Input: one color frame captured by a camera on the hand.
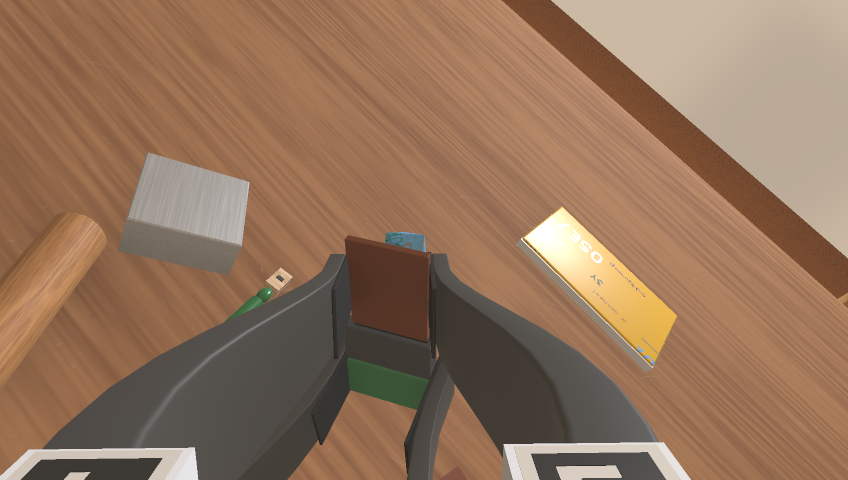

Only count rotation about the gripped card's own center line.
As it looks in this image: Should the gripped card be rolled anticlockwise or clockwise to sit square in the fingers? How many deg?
Anticlockwise, 20.5°
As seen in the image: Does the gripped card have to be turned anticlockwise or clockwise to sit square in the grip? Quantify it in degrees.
Anticlockwise, 20.5°
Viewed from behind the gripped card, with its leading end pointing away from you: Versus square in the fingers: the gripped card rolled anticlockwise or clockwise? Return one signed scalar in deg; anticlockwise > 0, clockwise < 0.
-20.5
